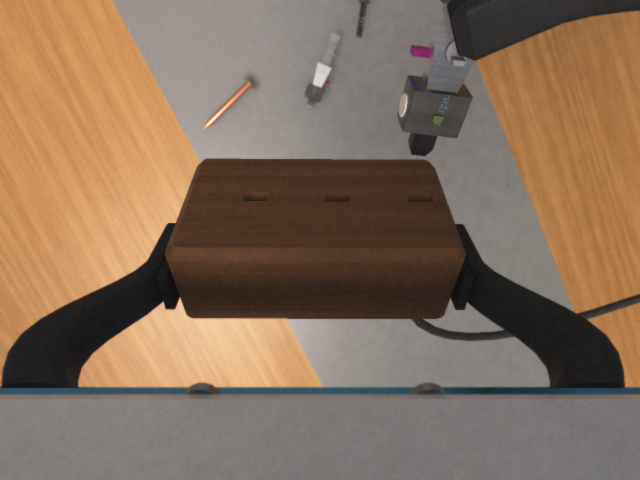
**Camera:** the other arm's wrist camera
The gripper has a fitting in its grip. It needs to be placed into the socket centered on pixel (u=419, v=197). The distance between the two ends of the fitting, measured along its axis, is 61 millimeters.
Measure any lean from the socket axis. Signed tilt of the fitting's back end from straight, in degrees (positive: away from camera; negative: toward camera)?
+3°

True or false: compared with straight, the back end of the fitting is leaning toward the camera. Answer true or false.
false

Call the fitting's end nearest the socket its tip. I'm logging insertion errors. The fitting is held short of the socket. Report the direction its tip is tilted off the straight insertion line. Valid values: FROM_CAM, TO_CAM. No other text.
TO_CAM

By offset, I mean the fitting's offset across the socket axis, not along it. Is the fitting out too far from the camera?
Yes

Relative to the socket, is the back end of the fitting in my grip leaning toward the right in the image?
Yes

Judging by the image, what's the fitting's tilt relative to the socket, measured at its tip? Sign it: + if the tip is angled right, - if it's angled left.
-6°

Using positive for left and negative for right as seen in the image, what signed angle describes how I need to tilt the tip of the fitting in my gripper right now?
-6°

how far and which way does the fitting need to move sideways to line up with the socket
3 mm right
